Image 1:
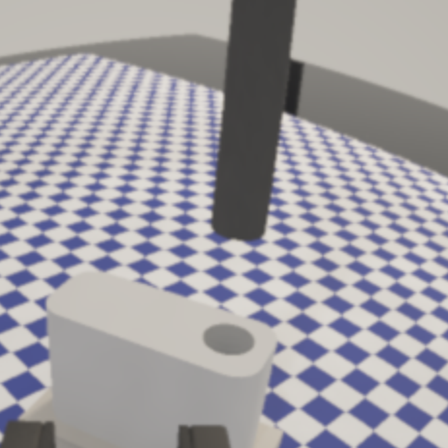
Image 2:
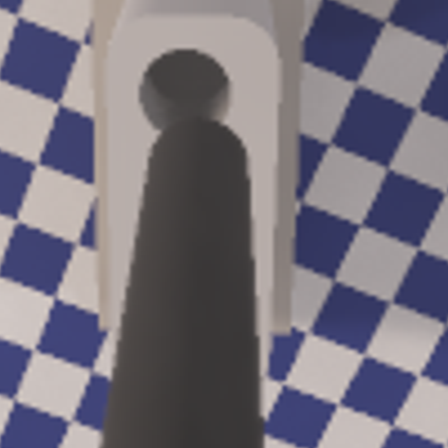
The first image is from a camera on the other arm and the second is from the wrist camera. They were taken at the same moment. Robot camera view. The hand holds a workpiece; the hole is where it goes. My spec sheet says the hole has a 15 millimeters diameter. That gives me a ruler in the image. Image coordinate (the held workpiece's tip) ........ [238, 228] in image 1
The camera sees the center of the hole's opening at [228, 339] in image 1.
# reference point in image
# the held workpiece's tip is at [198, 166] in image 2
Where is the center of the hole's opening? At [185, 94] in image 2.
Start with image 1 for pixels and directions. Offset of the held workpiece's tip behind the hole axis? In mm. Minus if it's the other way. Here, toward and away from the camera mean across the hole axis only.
-2.4
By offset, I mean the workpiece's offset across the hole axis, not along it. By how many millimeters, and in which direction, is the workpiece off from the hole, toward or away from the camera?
2.4 mm toward the camera
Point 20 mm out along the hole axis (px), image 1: [237, 278]
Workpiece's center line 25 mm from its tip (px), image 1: [250, 133]
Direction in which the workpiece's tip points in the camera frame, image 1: [-0.04, 0.80, 0.60]
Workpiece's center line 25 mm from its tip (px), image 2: [195, 228]
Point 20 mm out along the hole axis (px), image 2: [181, 128]
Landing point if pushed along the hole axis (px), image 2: [202, 100]
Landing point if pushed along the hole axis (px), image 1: [222, 343]
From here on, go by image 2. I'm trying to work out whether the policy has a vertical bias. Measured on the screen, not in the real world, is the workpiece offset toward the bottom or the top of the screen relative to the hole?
Bottom
